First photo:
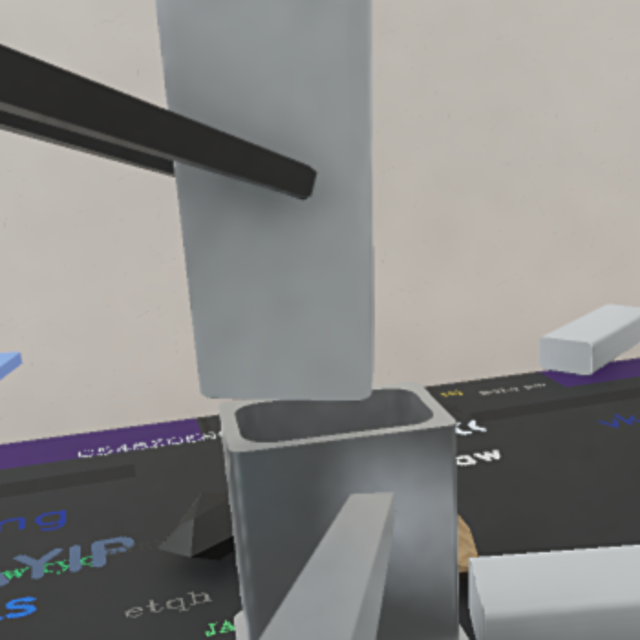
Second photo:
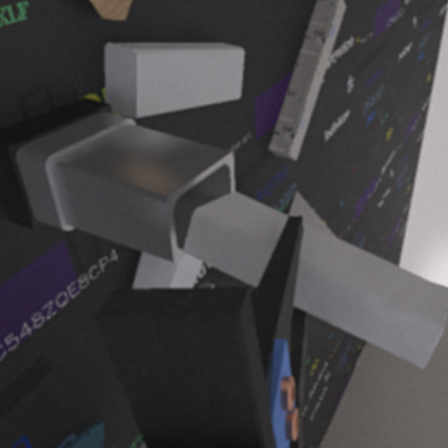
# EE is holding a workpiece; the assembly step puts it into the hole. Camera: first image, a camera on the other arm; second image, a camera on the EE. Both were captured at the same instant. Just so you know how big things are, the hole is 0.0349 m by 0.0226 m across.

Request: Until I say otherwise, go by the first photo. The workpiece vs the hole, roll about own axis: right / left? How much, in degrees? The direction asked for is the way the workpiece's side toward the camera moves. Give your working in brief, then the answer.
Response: Across its tip, its midline runs from (207, 377) to (372, 380)
Matched to the hole, that would run from (205, 387) to (370, 371)
So it's rolled about 16° left
Answer: left, 16°

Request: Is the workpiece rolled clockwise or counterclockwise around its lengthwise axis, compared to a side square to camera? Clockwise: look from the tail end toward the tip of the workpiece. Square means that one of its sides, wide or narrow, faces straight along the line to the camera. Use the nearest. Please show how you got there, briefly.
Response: Across its tip, its midline runs from (207, 377) to (372, 380)
Square to the camera, that would run from (205, 382) to (372, 375)
So it's rolled about 8° clockwise
Answer: clockwise

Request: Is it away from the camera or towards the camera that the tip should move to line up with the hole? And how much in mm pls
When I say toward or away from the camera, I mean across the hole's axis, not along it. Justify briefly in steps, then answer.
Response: The first photo: tip at (290, 378), hole at (334, 413)
The second photo: tip at (210, 220), hole at (205, 205)
Let g be the gap along the axis, d the offset away from the first photo's camera, and s the offset to the right in the first photo
s ≈ -7.3 mm
In the first photo it looks 6.7 mm out along the axis: 0.94 g + 0.33 d + 0.01 s = 6.7
In the second photo it looks 4.3 mm across the axis (down is positive): -0.86 d - 0.51 s = 4.3
Solving: g = 7.4 mm, d = -0.7 mm
Answer: away, 0.7 mm

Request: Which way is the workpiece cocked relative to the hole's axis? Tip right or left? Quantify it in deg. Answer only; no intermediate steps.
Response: left, 2°

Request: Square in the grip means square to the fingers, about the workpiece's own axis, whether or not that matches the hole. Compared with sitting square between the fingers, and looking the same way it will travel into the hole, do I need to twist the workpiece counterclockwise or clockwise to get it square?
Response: counterclockwise

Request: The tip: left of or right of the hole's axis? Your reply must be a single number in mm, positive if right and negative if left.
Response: -7.3

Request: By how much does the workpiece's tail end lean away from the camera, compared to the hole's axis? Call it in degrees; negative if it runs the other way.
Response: -9

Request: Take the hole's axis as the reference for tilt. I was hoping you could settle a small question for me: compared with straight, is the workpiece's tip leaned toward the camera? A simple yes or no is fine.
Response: No
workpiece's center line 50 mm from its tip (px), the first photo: (273, 83)
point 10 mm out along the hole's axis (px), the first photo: (330, 361)
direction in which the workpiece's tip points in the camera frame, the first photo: [-0.07, 0.87, 0.49]
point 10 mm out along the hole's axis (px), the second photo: (228, 213)
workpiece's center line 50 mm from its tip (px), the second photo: (338, 280)
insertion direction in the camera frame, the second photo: [-0.93, -0.28, 0.23]
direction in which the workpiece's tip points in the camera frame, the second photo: [-0.90, -0.41, 0.13]
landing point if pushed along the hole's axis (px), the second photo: (193, 214)
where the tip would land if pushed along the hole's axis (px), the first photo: (294, 417)
